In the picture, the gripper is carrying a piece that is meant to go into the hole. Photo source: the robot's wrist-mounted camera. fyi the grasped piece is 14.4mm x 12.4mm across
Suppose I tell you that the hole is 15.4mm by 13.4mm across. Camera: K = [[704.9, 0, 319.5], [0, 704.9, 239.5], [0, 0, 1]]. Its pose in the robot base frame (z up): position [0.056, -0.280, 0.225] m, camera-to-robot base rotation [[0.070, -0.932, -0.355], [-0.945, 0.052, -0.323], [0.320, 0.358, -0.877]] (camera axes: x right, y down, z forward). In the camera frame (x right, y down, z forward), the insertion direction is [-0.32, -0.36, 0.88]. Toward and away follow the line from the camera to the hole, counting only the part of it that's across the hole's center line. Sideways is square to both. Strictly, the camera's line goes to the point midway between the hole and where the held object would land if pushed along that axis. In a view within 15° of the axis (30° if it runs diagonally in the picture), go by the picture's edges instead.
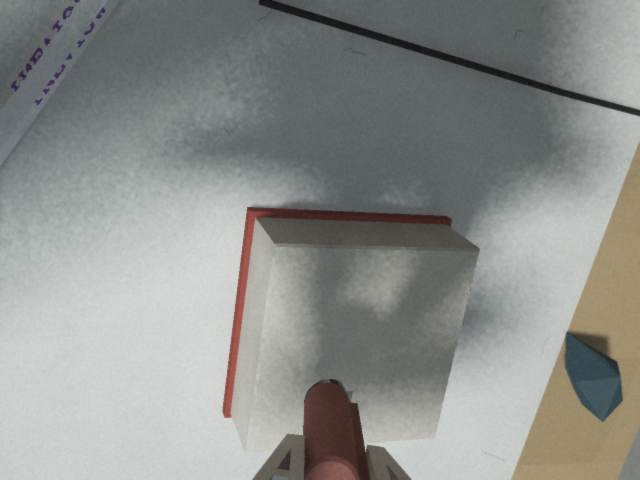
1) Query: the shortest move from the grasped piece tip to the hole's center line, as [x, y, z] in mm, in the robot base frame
[-9.3, -5.7, 0.0]

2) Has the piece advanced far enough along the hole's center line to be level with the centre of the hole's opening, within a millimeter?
no

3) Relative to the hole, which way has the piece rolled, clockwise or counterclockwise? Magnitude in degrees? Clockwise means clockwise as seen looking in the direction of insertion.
2 deg clockwise
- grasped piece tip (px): (326, 403)
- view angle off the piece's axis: 20 deg

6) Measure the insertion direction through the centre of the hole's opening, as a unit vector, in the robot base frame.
[0.00, 0.00, -1.00]

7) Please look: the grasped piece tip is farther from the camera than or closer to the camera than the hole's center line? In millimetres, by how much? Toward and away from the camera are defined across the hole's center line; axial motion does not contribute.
10.9 mm closer

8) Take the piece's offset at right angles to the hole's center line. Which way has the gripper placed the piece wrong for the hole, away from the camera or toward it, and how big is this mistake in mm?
Toward the camera, 10.9 mm.
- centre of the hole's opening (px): (325, 398)

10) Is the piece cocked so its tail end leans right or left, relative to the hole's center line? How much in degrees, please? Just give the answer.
9 deg left

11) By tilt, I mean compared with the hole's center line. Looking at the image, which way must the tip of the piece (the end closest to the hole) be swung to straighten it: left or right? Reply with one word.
left

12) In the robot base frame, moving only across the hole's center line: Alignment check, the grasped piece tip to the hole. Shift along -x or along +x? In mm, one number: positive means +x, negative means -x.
-9.3

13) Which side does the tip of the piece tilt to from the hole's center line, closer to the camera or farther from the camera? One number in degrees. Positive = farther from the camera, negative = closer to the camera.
22

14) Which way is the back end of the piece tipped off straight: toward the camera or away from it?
The back end is tipped toward the camera.
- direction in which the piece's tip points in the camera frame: [0.00, -0.12, 0.99]

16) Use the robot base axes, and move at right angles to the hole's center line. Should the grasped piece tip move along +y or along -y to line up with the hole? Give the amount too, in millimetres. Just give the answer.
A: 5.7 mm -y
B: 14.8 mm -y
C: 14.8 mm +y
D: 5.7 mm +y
A
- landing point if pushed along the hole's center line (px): (309, 373)
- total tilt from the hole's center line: 24 deg
